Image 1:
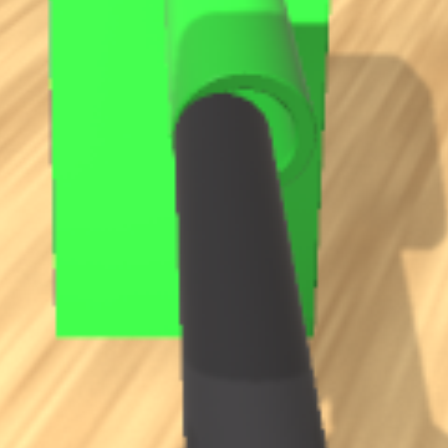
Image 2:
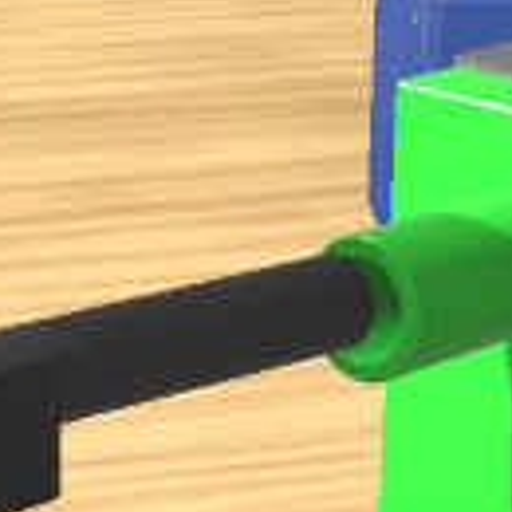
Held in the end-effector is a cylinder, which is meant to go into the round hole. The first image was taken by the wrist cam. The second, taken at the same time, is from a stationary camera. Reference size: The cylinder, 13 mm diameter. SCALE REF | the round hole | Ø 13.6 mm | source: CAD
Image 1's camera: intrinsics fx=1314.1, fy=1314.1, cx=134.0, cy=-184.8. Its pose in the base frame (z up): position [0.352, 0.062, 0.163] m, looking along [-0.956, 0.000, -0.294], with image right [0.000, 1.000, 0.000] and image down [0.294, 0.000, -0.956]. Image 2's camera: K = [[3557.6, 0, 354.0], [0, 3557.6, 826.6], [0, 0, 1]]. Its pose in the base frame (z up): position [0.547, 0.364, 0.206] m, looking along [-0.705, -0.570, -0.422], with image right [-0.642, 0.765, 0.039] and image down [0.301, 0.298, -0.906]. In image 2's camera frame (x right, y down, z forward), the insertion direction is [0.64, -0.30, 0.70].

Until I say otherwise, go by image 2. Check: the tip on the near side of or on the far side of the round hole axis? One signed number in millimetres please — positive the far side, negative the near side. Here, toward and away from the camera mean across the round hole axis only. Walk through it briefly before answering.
Image 2: tip at [336, 301], round hole at [360, 310]
Image 1: tip at [222, 137], round hole at [244, 137]
Let g be the gap along the axis, d the offset away from image 2's camera, and s the offset downward in image 2
s ≈ -2.0 mm
In image 2 it looks 2.7 mm out along the axis: 0.67 g + 0.74 d = 2.7
In image 1 it looks -2.9 mm across the axis (right is positive): -0.96 d + 0.28 s = -2.9
Solving: g = 1.3 mm, d = 2.4 mm
=> 2.4

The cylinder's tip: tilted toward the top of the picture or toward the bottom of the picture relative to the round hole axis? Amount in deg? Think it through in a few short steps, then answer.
Tip at [336, 301]
30 mm back along its center line: [181, 340]
If it were straight, that would be at [183, 348]
The difference has a component of 8.9 px toward the top of the picture
At about 8.03 px/mm, that's 8.9 / 8.03 = 1.1 mm
Its back end leans asin(1.1 / 30) = 2° that way, so its tip points toward the bottom of the picture
=> Down, 2 deg
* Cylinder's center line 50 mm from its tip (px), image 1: [249, 393]
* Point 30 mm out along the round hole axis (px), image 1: [265, 277]
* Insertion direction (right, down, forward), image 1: [0.00, -0.29, 0.96]
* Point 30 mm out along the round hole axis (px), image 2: [207, 357]
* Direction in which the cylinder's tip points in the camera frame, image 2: [0.65, -0.27, 0.71]
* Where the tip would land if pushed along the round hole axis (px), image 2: [343, 299]
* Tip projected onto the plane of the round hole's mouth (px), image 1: [221, 132]
